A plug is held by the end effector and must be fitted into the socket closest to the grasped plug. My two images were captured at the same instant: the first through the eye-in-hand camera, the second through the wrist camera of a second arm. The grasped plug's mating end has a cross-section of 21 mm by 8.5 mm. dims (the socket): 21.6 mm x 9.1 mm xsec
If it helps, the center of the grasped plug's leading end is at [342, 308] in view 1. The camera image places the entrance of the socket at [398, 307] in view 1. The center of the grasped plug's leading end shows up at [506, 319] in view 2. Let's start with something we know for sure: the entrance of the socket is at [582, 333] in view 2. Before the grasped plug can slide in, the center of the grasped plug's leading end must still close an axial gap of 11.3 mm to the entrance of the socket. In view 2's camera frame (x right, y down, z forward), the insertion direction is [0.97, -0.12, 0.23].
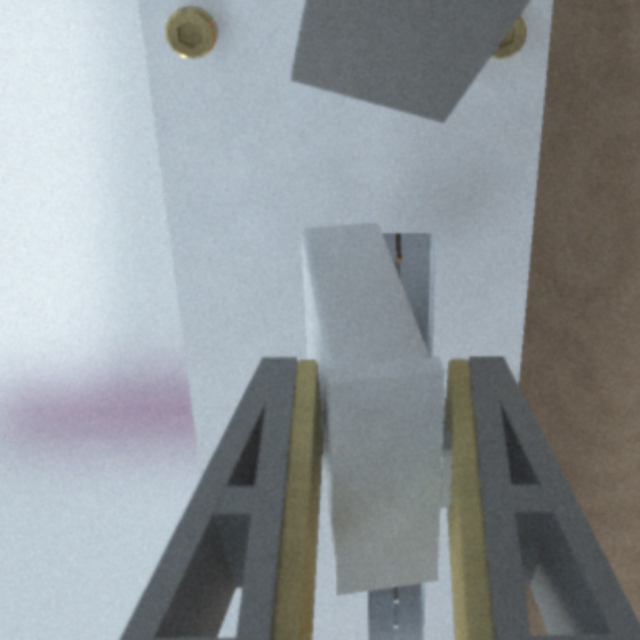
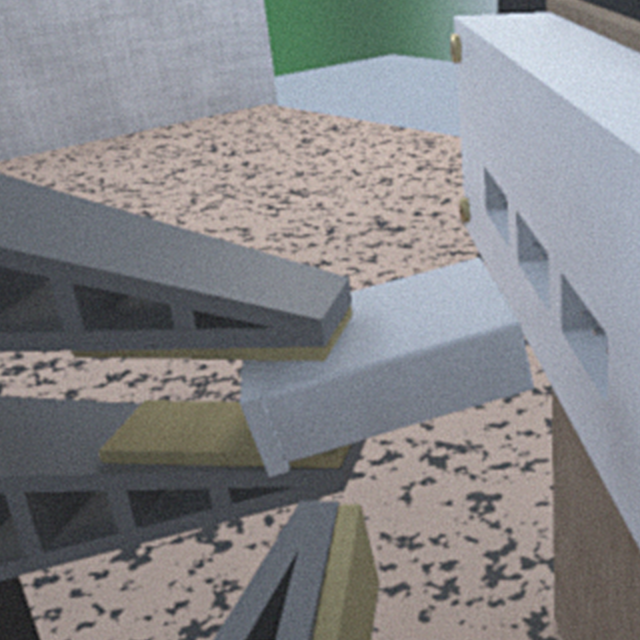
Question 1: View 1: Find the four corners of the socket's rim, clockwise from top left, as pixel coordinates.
[362, 232], [436, 232], [432, 375], [364, 376]
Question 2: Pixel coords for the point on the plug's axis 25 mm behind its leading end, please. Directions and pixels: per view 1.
[379, 457]
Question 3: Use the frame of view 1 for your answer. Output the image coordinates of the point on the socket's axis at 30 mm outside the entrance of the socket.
[404, 475]
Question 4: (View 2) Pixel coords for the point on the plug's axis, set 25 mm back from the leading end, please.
[291, 379]
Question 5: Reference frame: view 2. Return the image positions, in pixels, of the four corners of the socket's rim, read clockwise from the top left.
[560, 270], [608, 336], [607, 404], [561, 331]
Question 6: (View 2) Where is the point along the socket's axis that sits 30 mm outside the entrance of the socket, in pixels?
[344, 361]
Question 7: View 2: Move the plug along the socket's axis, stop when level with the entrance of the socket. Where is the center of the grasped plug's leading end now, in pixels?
[599, 308]
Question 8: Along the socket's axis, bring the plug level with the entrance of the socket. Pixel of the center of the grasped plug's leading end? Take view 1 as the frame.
[346, 259]
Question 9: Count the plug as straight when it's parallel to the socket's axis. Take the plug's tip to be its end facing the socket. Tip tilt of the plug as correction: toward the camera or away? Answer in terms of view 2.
As correction, the tip should be tilted 3° away from the camera.
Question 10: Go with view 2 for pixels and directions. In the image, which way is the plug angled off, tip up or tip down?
Tip up
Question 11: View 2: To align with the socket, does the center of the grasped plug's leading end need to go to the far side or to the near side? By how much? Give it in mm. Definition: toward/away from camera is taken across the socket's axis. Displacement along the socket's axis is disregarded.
far side, 9.3 mm
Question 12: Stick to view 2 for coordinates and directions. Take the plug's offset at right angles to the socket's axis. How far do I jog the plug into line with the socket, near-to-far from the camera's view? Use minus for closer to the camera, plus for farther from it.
+9.3 mm
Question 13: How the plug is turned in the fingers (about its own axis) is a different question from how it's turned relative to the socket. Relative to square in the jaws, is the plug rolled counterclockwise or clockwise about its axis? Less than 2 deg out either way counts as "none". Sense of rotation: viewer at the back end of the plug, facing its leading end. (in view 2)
none
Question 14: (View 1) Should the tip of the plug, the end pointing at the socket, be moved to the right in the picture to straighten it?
Yes
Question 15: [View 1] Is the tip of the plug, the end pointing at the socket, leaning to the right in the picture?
No
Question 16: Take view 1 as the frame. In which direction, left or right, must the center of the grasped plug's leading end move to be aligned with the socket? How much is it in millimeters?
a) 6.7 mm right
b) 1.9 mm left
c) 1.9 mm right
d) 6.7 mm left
a
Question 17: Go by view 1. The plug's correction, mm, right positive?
6.7 mm
